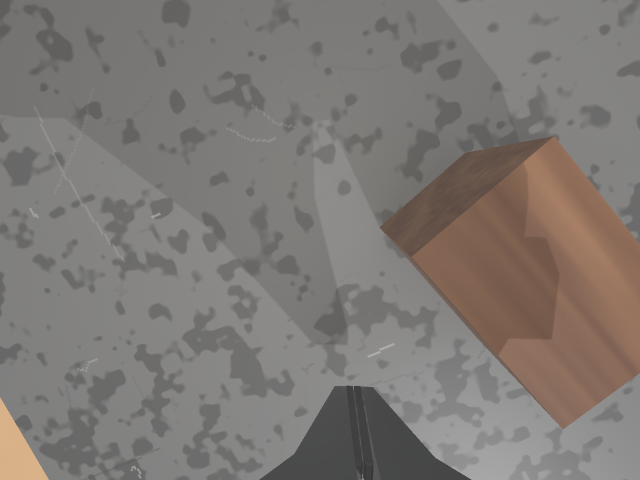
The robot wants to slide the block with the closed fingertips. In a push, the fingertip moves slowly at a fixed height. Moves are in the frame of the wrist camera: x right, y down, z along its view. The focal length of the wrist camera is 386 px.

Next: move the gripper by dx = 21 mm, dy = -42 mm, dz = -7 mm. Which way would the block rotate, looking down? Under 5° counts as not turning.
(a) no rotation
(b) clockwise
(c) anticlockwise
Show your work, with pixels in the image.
The push goes from (353, 391) to (431, 249).
In the image, it goes mostly up.
The center of mass is at (505, 265). Projected to the push's height, it's at (485, 255).
The push's line passes left of the center of mass.
Pushing up, left of the center of mass, turns it clockwise.
Answer: b
